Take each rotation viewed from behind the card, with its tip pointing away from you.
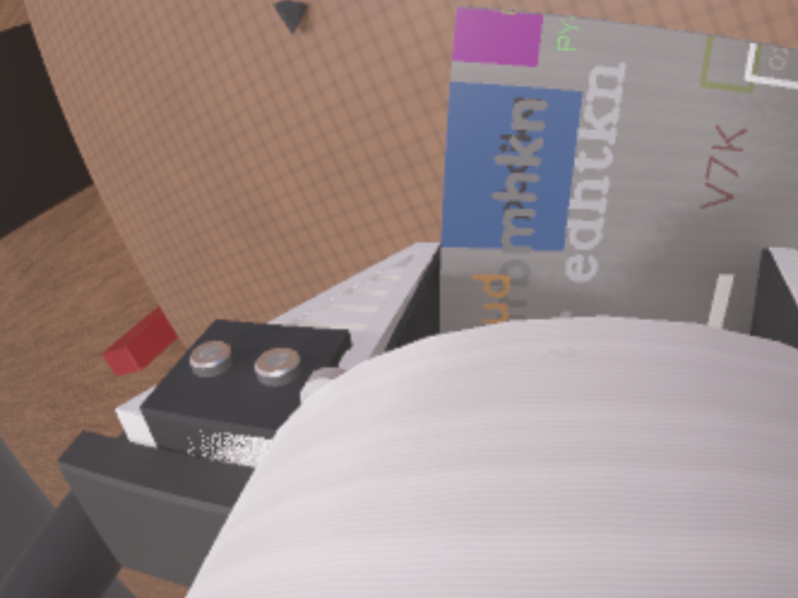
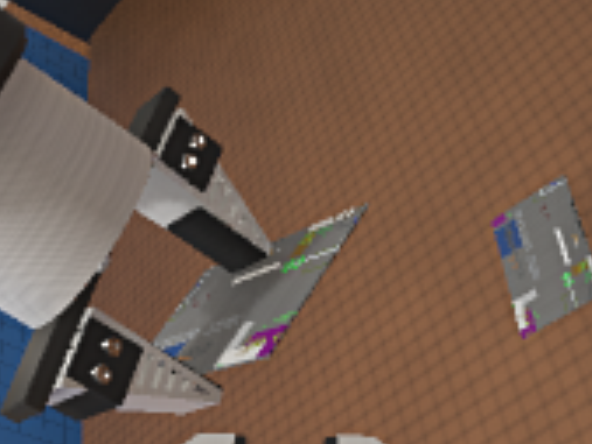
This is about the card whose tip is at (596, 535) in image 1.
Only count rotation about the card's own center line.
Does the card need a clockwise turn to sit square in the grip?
yes
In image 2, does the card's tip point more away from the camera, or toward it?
toward
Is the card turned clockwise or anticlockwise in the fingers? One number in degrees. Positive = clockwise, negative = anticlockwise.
-12
